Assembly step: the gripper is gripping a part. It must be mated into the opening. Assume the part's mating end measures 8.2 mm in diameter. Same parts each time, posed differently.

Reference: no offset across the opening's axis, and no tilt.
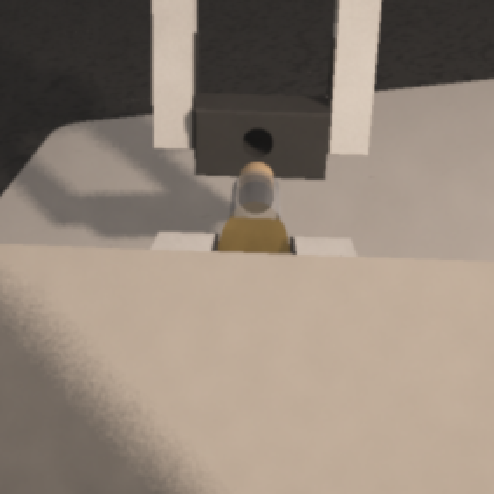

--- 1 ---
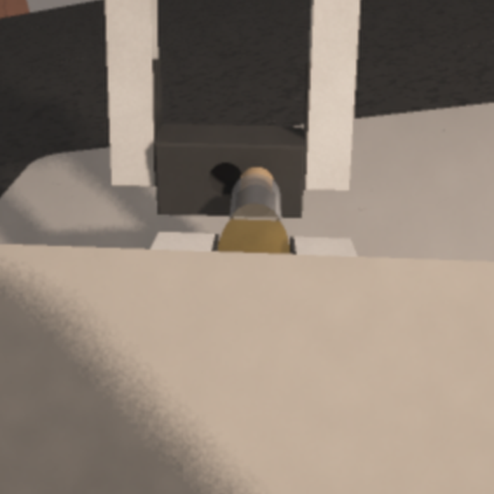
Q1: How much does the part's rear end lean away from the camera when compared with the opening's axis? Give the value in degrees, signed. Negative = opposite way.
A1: 0
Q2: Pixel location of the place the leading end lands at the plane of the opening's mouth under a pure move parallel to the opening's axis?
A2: (256, 179)
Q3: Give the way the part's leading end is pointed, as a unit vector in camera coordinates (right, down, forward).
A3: [0.02, -0.46, 0.89]

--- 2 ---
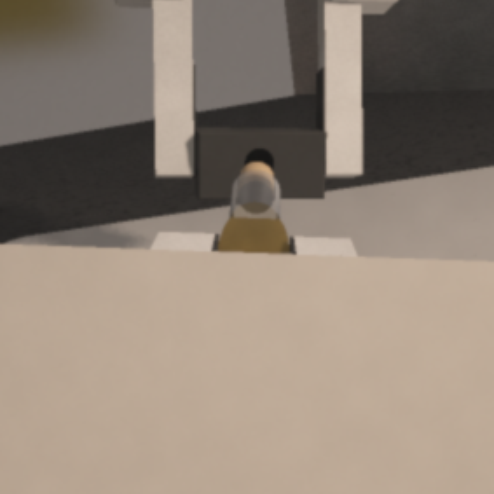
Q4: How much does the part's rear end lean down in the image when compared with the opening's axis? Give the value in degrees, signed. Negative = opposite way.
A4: 15
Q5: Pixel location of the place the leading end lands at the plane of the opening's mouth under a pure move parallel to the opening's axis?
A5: (243, 163)
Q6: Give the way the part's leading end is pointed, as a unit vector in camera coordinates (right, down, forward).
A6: [0.02, -0.49, 0.87]

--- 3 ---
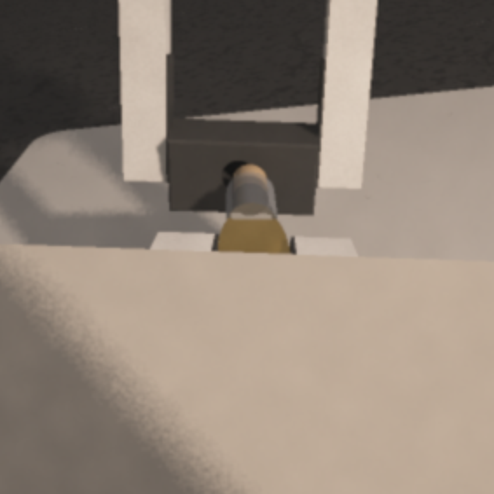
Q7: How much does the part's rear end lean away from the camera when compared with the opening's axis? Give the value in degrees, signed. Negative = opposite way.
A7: -2
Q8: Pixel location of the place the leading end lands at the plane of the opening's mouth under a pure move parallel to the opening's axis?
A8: (249, 176)
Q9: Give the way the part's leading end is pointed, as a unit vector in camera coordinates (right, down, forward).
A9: [-0.02, -0.47, 0.88]

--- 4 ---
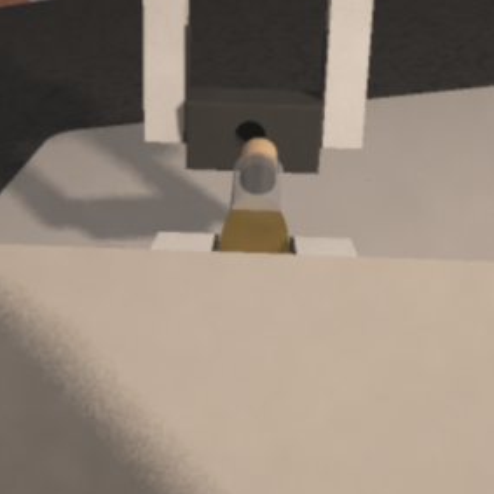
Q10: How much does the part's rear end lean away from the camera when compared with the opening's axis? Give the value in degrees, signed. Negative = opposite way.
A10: 12
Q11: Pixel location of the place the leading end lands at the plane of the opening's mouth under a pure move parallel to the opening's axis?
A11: (260, 123)
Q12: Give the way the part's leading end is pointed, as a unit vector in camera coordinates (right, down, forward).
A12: [0.04, -0.63, 0.77]

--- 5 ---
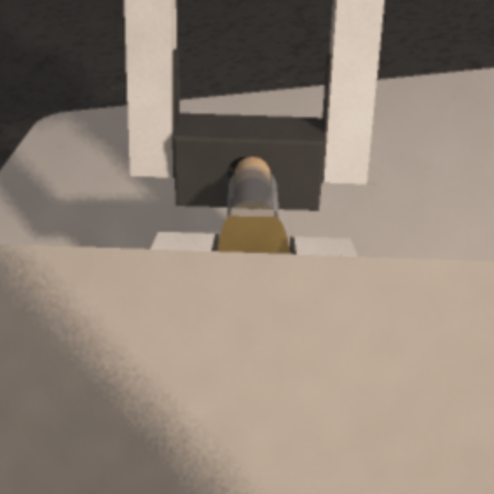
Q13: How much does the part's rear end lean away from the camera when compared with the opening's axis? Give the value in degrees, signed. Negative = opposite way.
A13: -1
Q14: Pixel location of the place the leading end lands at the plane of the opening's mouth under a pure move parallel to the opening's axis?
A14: (252, 166)
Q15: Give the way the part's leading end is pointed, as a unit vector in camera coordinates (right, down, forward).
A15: [0.00, -0.52, 0.85]

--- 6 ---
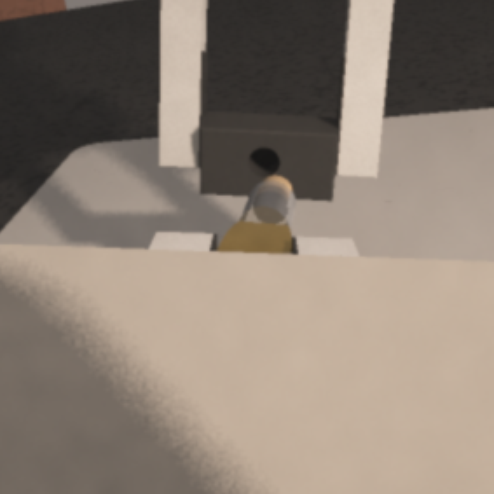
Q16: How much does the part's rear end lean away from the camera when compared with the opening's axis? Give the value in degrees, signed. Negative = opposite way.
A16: -3
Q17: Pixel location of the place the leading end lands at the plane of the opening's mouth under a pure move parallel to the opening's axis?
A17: (278, 164)
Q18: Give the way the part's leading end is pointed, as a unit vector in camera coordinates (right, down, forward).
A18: [0.14, -0.40, 0.90]

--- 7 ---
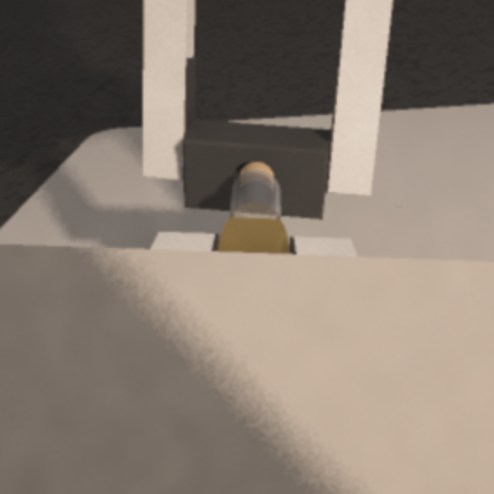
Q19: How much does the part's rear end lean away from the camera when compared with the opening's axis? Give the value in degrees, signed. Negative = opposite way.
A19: -2
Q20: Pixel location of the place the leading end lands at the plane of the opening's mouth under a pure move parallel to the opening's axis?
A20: (260, 166)
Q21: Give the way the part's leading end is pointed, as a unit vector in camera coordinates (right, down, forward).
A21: [0.02, -0.49, 0.87]
